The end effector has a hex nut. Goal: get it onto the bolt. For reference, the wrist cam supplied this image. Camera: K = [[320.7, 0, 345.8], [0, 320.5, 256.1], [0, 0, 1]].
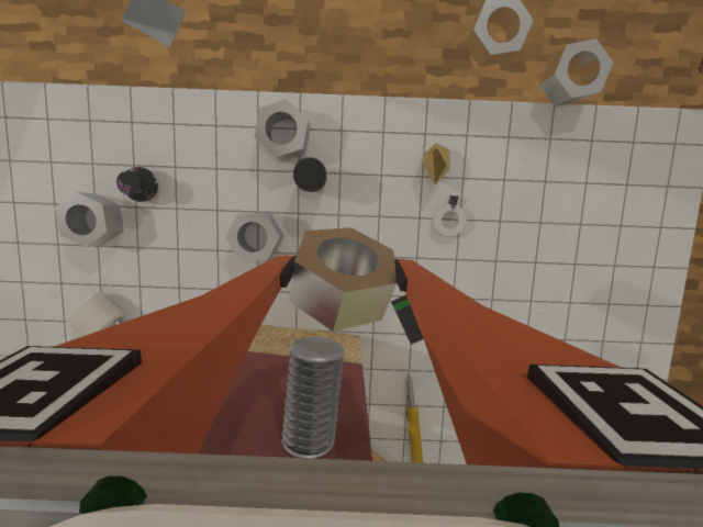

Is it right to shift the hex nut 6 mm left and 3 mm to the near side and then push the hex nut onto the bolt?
No. Tilt the hex nut's tail end 6° left and 27° to the far side, pivoting on its leading end. Then make that move, and slide it straight on.

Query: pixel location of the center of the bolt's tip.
[317, 346]

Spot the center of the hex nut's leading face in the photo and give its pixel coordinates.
[338, 293]

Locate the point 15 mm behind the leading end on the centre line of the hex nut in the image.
[345, 265]

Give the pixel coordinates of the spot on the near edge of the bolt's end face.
[316, 358]

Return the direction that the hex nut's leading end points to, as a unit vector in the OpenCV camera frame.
[-0.21, 0.79, 0.57]

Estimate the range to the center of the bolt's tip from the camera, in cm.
14.4 cm

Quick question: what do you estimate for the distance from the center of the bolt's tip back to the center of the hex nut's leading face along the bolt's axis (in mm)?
24 mm

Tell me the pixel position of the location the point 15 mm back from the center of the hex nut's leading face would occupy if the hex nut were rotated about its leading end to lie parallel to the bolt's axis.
[342, 258]

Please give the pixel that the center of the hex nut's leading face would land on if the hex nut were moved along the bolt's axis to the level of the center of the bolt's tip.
[332, 345]
